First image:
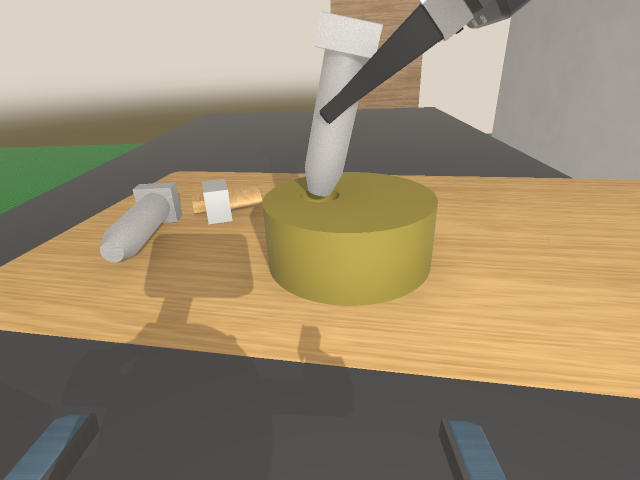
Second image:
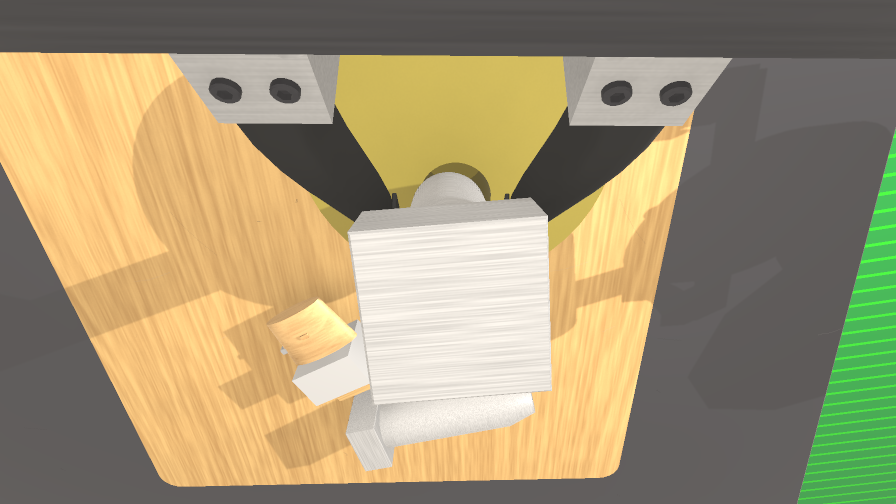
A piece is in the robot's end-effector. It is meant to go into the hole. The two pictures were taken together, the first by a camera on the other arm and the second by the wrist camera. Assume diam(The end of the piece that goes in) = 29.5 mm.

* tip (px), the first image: (319, 191)
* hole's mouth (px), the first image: (319, 195)
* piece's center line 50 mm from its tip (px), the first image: (331, 128)
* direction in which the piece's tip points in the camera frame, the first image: [-0.18, 0.85, 0.49]
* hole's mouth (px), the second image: (455, 196)
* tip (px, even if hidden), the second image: (448, 200)
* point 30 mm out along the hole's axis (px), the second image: (455, 227)
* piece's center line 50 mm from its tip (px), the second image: (449, 229)
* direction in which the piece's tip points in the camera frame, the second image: [-0.02, -0.29, 0.96]
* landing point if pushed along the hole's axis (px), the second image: (448, 198)
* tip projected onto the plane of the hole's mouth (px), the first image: (319, 193)
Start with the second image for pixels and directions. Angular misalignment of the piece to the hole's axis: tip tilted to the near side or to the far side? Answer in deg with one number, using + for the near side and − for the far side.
-13
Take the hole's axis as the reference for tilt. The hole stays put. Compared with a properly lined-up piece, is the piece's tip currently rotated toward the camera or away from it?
The tip is rotated 13° away from the camera.
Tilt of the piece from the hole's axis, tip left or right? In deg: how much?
left, 1 degree
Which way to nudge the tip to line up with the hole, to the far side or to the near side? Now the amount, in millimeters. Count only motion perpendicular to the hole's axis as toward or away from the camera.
near side, 1.0 mm
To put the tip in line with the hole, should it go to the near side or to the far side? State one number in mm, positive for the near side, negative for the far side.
1.0
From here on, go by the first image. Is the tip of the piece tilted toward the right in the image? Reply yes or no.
no
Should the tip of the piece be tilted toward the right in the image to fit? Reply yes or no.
yes
